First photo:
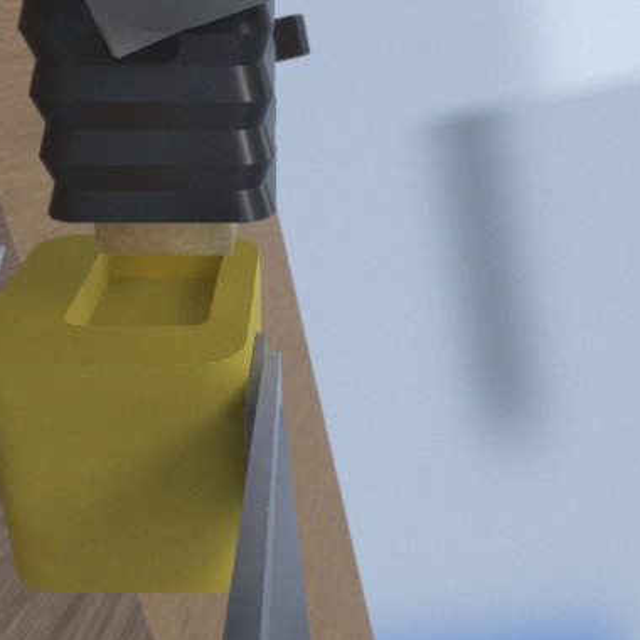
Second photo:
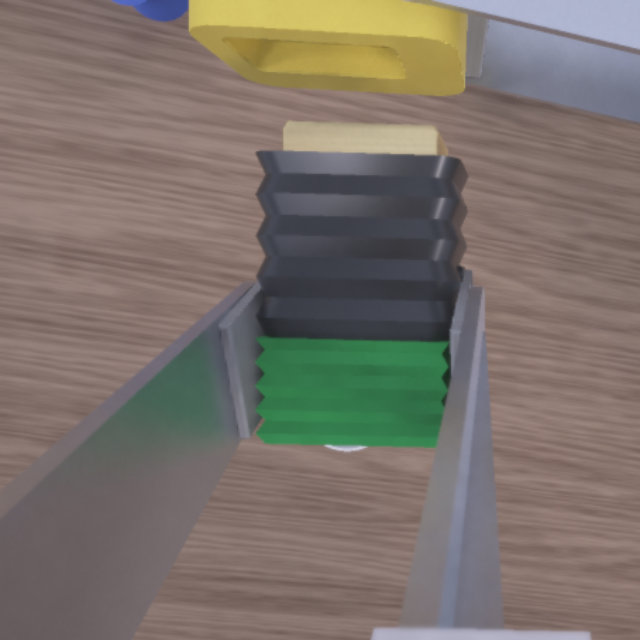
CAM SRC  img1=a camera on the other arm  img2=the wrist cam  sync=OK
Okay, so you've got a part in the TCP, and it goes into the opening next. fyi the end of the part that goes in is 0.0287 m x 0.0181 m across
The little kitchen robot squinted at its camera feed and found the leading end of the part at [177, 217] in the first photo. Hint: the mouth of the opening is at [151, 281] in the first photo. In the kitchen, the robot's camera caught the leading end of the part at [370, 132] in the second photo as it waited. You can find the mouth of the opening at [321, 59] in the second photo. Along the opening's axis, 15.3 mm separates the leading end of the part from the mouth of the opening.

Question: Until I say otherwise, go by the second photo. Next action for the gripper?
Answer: Shift the part 0.0099 m left and 0.0093 m away from the camera. Then slide it straight in.
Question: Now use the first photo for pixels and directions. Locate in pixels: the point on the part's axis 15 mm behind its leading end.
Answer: [169, 113]
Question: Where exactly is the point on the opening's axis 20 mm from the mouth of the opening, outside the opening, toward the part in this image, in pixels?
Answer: [139, 162]
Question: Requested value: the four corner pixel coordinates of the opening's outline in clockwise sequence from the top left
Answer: [106, 245], [223, 246], [204, 324], [64, 323]
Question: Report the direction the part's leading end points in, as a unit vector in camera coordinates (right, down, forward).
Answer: [-0.01, 0.84, 0.55]
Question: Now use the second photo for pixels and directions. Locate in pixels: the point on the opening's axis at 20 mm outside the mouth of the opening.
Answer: [319, 160]
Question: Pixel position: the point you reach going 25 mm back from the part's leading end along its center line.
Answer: [369, 261]
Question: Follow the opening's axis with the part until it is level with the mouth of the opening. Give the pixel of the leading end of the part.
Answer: [372, 52]
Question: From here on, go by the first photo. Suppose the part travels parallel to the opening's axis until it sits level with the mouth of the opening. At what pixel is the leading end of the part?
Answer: [184, 312]
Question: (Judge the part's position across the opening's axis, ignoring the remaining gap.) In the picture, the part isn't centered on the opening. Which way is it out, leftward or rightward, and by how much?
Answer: Rightward, 4.9 mm
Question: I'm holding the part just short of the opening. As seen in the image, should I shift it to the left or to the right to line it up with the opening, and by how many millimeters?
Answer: To the left, 4.9 mm
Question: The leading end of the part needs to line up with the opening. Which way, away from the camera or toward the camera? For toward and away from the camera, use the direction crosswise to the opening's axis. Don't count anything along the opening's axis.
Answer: Away
